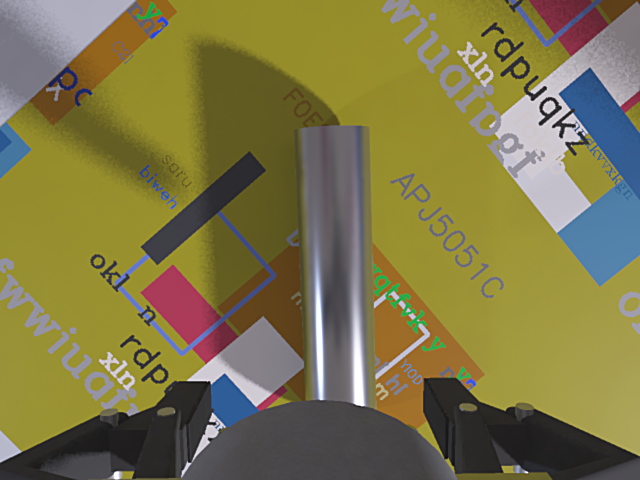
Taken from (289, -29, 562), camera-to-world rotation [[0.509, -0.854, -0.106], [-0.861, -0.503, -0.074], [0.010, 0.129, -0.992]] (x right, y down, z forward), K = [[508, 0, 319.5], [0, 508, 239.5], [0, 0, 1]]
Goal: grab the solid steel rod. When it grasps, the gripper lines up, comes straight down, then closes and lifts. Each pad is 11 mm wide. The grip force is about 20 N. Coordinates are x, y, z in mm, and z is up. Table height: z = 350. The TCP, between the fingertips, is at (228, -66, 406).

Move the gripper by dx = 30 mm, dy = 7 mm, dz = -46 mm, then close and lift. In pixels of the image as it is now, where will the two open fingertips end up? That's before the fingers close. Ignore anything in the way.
(255, 279) and (423, 277)

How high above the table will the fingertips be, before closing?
11 mm

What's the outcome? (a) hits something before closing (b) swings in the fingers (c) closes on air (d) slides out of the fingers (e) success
e
